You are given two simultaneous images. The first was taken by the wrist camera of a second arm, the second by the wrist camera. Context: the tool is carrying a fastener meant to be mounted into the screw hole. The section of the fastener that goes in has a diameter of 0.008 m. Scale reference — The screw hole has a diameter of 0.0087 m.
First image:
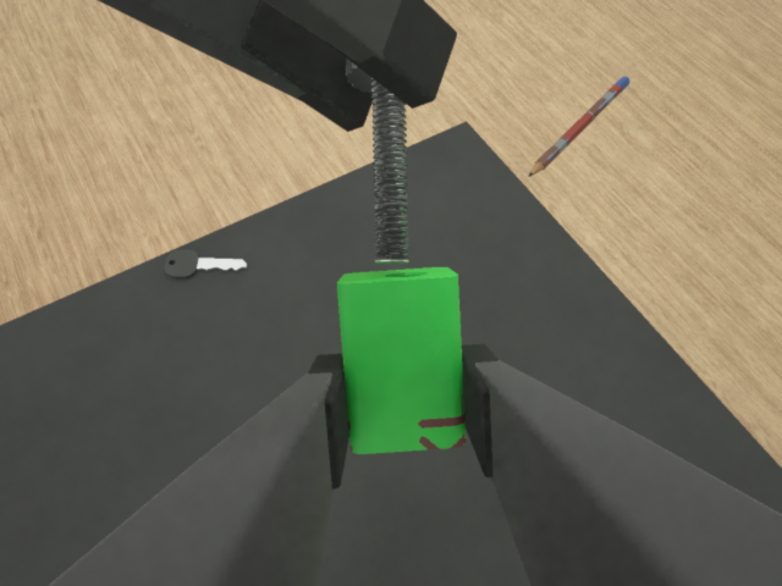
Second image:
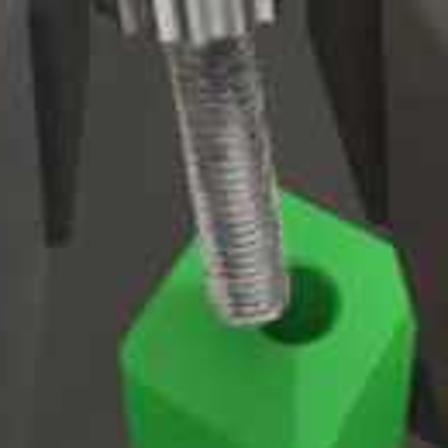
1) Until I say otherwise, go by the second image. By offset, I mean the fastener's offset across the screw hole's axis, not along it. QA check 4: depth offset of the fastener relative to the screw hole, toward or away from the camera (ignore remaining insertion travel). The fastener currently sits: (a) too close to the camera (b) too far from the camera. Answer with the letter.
a
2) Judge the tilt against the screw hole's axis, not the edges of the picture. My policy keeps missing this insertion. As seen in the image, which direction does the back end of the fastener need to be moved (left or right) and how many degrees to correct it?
Right, 5 degrees
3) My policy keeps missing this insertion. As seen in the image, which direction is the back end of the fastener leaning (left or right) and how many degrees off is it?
Left, 5 degrees
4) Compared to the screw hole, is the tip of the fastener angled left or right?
Right.
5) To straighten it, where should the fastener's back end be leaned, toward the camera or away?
It should be leaned toward the camera.
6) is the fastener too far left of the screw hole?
yes
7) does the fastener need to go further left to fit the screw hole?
no
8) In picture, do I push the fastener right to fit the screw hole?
Yes
